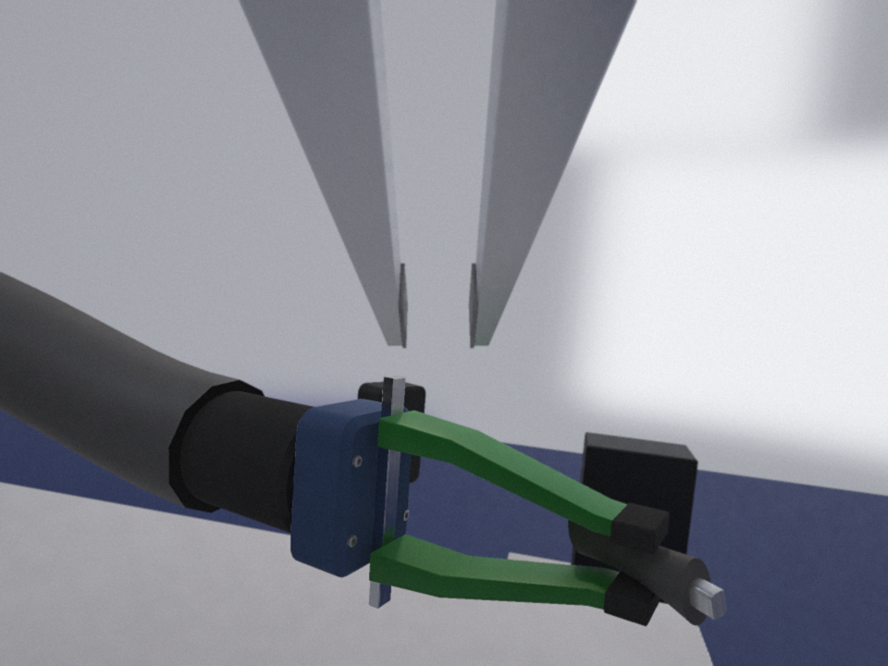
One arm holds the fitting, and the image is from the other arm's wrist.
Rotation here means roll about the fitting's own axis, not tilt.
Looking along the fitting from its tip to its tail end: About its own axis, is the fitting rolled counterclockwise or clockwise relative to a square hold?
counterclockwise
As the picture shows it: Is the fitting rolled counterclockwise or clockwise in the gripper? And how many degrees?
counterclockwise, 17°
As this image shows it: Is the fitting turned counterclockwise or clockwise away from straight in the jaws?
counterclockwise
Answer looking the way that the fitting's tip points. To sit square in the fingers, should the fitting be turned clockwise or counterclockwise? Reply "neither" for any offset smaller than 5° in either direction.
counterclockwise
